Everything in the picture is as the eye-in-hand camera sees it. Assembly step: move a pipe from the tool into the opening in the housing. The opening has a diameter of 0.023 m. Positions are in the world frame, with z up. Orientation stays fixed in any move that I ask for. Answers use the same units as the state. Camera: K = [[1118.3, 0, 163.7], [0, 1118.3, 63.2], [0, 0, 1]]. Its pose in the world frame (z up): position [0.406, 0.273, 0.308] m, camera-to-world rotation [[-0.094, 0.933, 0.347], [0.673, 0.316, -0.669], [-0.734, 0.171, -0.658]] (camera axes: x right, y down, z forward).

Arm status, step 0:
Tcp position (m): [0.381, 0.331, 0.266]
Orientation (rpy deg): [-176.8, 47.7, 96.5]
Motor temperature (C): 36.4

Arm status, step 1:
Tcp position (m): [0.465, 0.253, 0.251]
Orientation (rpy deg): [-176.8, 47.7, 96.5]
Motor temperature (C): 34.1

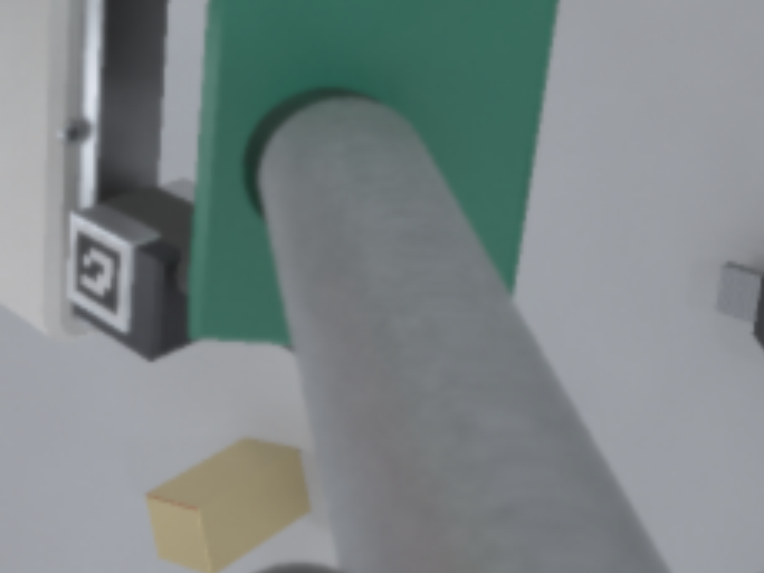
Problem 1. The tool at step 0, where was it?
[0.381, 0.331, 0.266]
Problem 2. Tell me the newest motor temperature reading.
34.1 C
